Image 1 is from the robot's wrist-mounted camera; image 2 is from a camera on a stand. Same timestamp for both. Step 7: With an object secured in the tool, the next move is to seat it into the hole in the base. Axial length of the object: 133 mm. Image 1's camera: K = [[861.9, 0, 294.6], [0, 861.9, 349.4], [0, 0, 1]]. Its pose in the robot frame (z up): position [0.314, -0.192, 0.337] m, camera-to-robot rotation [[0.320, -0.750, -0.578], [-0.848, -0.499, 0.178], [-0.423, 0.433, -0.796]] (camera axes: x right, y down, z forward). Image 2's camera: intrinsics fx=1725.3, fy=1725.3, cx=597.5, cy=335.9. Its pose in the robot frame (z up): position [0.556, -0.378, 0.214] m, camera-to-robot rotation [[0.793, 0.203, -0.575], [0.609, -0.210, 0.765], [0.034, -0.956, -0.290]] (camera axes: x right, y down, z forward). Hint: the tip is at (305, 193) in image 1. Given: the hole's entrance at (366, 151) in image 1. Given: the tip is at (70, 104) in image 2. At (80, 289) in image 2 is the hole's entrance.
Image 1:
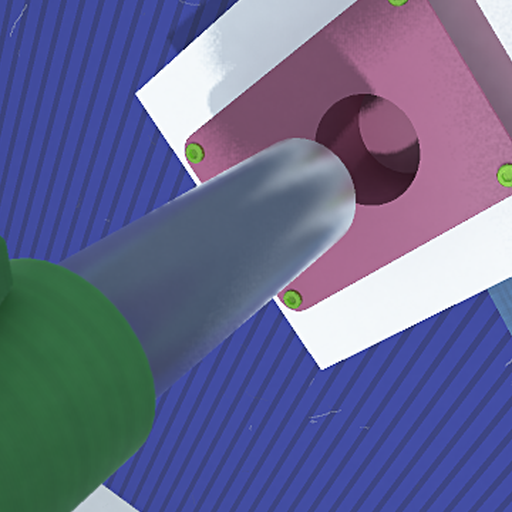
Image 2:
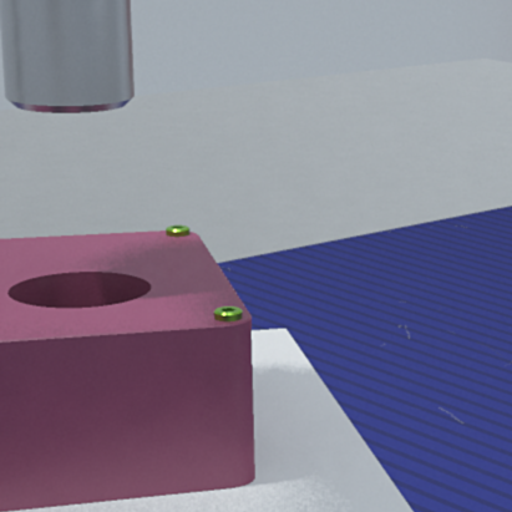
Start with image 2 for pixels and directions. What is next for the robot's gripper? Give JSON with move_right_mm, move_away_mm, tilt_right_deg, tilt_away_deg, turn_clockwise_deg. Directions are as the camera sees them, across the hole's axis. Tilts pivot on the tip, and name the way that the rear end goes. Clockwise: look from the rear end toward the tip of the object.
{"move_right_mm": -0.2, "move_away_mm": 0.9, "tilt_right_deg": 0, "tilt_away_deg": 0, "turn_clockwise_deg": 0}
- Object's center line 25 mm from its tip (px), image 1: (260, 225)
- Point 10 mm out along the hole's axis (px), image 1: (353, 160)
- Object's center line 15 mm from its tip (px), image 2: (67, 39)
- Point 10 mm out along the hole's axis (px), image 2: (78, 248)
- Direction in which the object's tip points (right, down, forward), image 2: [-0.03, 0.96, 0.29]
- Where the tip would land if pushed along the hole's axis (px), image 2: (81, 290)
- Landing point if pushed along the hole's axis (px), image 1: (368, 149)
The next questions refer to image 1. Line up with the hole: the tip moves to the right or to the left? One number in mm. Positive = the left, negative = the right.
1
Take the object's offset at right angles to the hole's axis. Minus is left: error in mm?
1 mm
